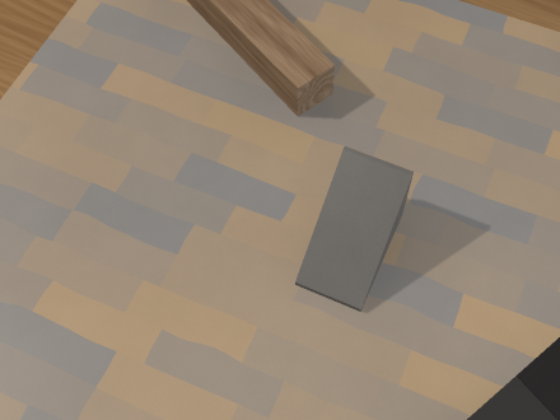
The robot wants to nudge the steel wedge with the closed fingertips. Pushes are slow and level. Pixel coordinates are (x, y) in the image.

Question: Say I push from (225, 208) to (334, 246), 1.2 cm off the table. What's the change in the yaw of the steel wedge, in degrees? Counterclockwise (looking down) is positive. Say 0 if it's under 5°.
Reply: 30
